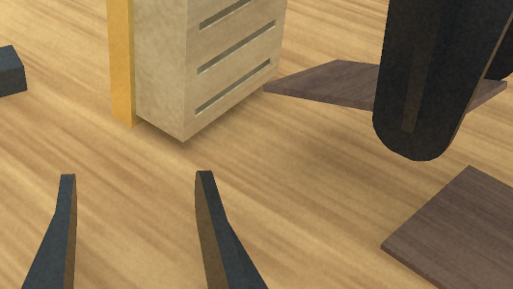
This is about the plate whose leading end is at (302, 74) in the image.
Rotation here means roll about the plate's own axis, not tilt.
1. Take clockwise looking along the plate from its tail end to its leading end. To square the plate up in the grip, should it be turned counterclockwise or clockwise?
Counterclockwise
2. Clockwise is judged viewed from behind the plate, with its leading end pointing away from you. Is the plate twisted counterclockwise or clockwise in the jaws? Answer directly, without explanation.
Clockwise
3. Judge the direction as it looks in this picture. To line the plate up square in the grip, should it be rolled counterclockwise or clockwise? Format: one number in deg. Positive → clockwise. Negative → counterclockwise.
-14.6
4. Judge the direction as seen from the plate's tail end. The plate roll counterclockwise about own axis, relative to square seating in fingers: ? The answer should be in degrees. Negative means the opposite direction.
-14.6
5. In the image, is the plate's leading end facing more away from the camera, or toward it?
Away
